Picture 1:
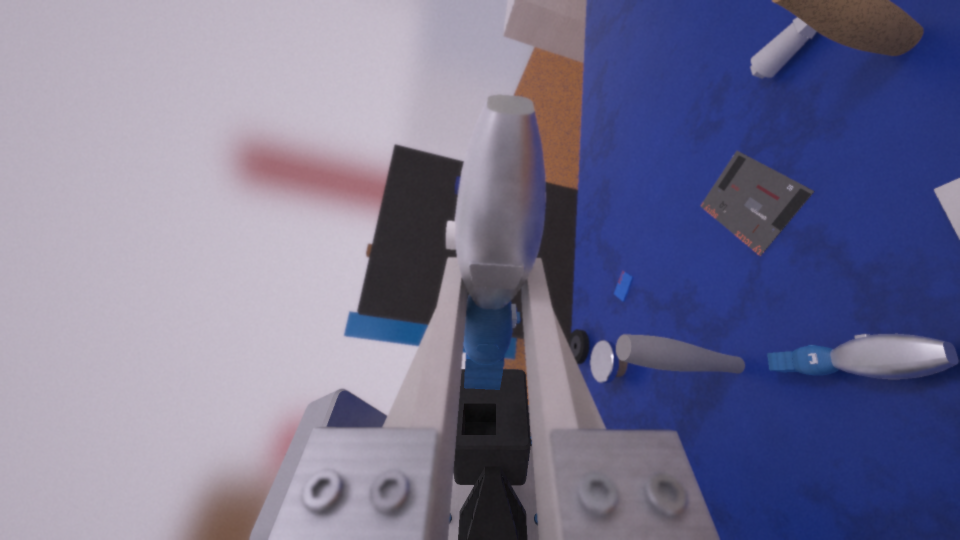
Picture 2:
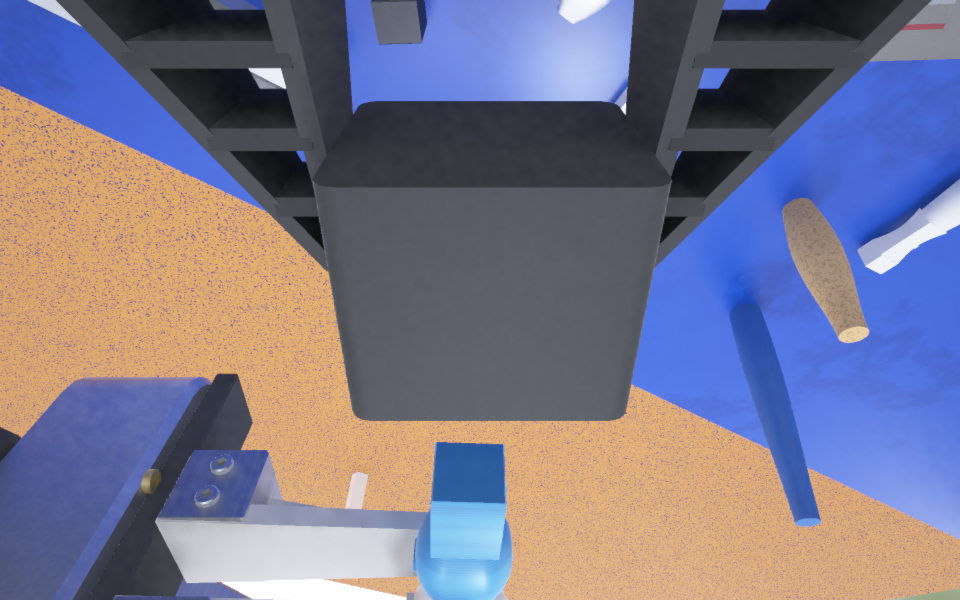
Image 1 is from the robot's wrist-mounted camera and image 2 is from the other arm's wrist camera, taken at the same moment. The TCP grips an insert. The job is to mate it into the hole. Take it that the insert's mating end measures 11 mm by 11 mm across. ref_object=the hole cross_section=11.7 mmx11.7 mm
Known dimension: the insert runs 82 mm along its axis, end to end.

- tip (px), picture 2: (469, 471)
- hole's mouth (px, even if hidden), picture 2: (444, 368)
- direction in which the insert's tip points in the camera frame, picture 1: [-0.07, 0.74, 0.67]
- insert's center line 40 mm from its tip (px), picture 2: (461, 594)
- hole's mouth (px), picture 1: (479, 418)
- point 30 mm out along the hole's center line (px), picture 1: (476, 365)

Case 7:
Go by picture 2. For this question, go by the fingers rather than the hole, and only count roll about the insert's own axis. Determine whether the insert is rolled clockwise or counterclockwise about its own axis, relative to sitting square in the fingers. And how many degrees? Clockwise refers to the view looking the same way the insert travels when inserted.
0 deg
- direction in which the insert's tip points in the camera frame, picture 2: [0.05, -0.78, -0.62]

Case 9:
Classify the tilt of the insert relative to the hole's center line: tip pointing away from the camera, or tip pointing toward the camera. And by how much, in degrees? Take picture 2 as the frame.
toward, 5 deg
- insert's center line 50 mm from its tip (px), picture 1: (495, 251)

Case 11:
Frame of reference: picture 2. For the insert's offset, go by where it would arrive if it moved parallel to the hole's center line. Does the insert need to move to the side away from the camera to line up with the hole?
No

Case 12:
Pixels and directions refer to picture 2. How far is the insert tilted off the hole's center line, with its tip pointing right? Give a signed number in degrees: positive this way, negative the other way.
3

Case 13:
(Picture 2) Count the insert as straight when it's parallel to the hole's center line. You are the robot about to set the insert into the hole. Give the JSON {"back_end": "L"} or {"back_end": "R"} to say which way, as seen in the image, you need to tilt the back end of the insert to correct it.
{"back_end": "R"}
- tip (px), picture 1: (482, 374)
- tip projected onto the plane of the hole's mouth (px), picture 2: (467, 361)
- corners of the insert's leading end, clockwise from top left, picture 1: (466, 359), (498, 361), (498, 389), (464, 388)
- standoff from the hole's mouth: 21.5 mm
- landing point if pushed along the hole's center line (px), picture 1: (483, 410)

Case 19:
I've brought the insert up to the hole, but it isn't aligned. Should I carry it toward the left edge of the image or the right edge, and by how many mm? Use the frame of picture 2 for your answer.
The left edge, 3.0 mm

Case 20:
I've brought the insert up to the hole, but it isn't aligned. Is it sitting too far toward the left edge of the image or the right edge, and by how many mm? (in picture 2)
The right edge, 3.0 mm
